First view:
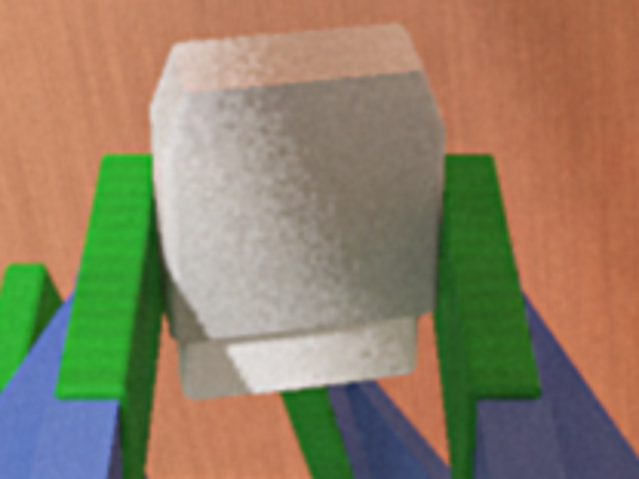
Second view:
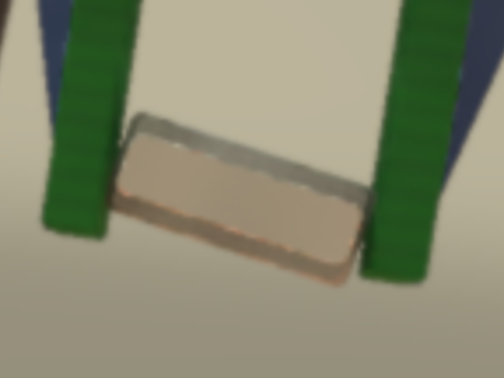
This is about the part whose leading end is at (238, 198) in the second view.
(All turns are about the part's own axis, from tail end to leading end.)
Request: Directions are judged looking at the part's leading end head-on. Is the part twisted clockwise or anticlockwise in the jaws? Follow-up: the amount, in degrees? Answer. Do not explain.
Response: Clockwise, 10 deg
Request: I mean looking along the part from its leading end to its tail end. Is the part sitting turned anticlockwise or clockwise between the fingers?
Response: Clockwise
